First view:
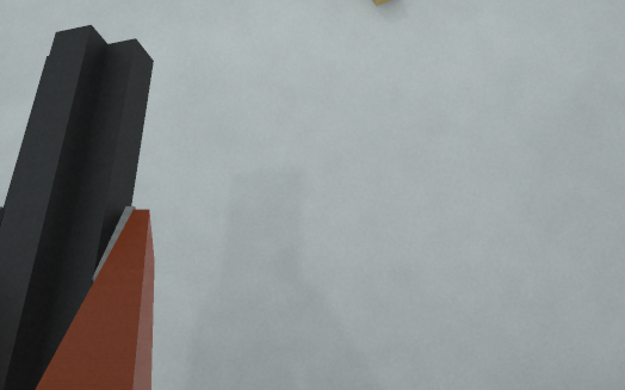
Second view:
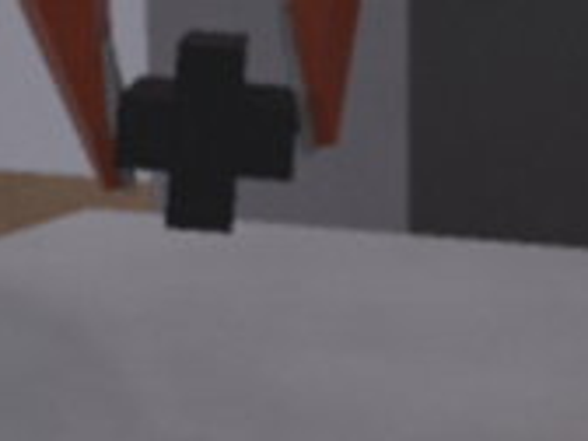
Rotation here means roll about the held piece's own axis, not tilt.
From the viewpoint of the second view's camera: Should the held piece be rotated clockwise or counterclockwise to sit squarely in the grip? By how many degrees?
counterclockwise, 16 degrees
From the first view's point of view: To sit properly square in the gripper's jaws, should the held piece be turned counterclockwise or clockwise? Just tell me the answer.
clockwise
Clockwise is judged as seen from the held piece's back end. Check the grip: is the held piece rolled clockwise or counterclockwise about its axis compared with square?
counterclockwise
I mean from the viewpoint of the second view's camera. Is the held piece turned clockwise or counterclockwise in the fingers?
clockwise
